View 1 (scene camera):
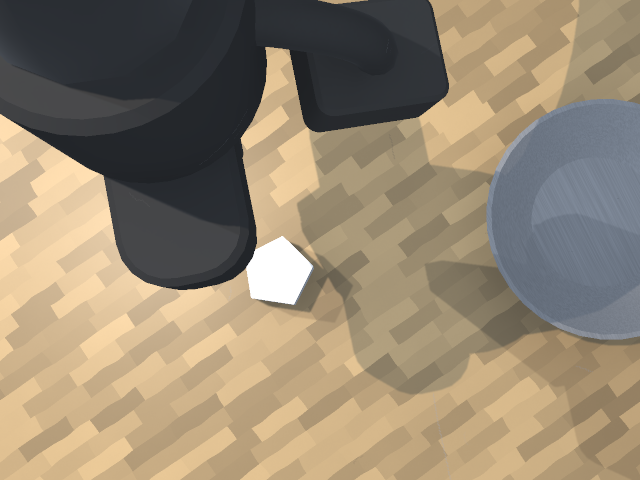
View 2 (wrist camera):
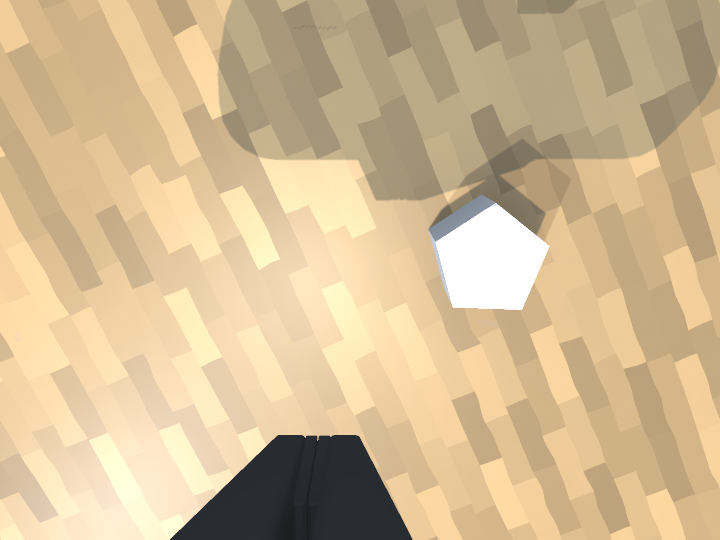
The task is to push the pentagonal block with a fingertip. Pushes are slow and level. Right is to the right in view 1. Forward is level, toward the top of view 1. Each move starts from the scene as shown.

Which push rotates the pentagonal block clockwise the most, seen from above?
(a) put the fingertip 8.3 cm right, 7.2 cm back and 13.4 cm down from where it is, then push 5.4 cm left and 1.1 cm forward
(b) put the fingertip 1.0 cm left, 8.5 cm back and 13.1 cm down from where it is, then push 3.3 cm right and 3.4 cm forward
(a)

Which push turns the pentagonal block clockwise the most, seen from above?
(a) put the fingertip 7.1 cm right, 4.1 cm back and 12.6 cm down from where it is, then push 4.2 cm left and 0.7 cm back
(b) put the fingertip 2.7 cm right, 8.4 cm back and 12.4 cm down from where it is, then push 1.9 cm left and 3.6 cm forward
(b)

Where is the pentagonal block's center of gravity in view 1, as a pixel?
(278, 273)

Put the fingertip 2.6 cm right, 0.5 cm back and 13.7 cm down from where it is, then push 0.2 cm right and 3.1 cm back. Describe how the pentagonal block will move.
It slides, and turns clockwise by about 15° (seen from above).

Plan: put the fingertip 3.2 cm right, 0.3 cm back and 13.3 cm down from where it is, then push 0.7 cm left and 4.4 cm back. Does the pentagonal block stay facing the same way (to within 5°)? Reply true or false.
true

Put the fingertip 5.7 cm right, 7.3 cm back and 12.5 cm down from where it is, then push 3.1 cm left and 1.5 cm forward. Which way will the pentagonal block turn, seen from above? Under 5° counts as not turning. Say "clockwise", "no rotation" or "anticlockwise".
clockwise

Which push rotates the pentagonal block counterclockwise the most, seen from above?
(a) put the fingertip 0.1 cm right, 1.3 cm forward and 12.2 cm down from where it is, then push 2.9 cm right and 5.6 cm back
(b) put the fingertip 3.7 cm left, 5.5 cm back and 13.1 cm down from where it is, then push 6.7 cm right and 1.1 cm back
(b)
